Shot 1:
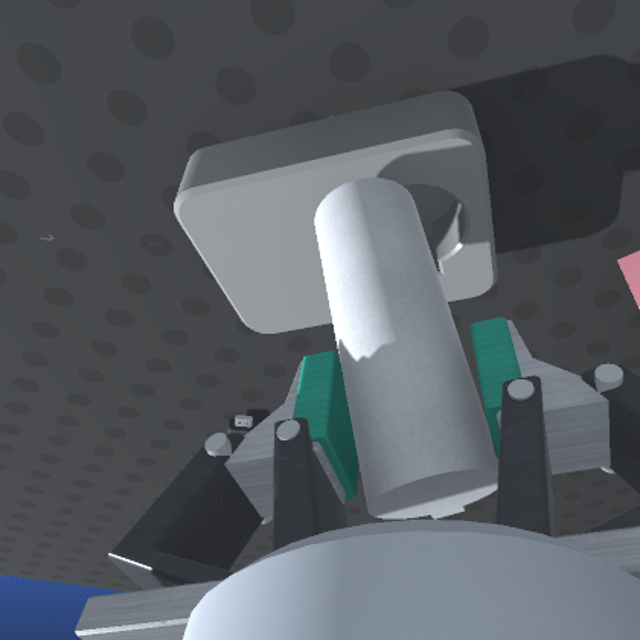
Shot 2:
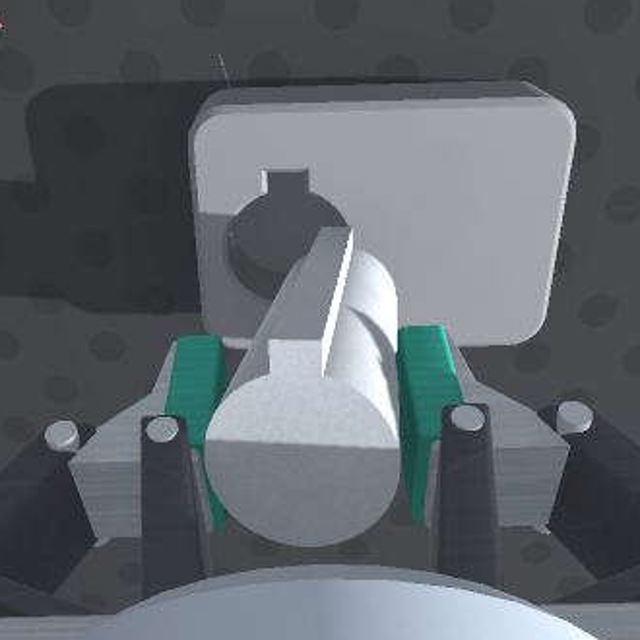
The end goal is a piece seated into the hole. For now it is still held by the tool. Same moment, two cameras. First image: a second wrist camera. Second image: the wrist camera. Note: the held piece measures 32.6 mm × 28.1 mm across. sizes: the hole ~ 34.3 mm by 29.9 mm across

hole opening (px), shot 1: [415, 229]
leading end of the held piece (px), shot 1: [365, 217]
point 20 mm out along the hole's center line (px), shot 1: [421, 277]
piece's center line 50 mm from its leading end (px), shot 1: [405, 374]
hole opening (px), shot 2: [287, 250]
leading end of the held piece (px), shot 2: [338, 301]
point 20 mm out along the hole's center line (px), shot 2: [286, 286]
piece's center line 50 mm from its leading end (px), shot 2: [318, 383]
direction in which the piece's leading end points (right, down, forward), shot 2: [0.16, -0.31, 0.94]
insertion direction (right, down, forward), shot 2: [0.02, -0.46, 0.89]
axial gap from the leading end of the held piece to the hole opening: 4.6 mm
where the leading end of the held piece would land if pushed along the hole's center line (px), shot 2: [337, 292]
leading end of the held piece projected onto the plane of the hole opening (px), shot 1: [365, 207]
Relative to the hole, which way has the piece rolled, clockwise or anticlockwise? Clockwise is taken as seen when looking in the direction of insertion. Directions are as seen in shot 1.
anticlockwise
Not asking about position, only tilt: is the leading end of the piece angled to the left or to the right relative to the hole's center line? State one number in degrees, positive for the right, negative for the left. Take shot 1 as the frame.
-8.8
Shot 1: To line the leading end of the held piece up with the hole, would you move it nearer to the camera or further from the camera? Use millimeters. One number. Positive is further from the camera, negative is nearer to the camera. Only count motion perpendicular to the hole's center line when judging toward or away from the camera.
+9.7
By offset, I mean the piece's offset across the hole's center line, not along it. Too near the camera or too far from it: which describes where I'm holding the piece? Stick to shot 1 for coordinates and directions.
Too near the camera.
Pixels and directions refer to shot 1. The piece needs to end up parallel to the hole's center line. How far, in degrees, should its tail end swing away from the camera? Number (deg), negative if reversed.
-8.5
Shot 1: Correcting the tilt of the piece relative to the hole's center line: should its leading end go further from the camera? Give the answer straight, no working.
yes
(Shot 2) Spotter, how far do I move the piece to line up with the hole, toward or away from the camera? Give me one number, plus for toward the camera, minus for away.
+12.4 mm
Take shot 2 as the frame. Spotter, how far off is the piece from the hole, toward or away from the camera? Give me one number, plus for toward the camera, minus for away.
-12.4 mm
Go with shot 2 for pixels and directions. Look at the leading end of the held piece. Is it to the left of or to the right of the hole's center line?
right
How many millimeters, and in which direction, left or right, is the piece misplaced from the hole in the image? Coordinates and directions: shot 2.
11.7 mm, right
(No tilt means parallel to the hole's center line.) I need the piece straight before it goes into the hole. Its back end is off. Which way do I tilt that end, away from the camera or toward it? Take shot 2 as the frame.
Away from the camera.
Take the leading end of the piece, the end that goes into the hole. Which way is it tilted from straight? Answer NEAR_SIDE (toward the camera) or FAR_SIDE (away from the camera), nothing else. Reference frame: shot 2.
FAR_SIDE
